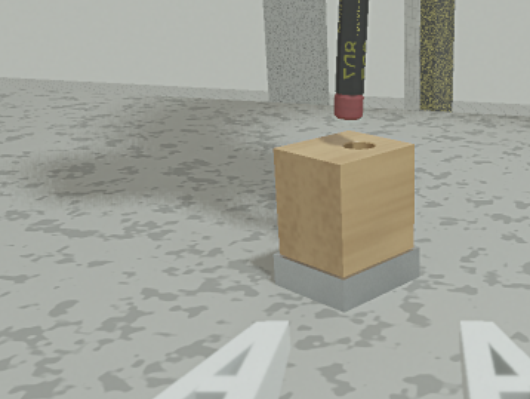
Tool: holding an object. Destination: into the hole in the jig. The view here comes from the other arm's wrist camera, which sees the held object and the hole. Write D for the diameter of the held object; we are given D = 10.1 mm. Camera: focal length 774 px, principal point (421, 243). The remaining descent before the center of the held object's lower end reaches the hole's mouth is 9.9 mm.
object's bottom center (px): (348, 117)
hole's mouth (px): (359, 145)
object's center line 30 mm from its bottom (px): (352, 28)
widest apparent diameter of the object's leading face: 23 px
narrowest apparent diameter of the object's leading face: 5 px
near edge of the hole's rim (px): (359, 149)
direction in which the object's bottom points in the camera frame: [-0.08, 0.94, 0.34]
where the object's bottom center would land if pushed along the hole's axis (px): (348, 145)
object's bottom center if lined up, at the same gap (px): (358, 117)

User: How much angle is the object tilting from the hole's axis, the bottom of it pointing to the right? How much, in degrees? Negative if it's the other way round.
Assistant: -4

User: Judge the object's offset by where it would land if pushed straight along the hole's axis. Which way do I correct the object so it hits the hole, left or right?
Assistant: right

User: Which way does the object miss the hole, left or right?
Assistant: left

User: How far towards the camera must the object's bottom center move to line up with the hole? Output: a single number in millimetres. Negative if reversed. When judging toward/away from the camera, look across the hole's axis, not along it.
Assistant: -0.6
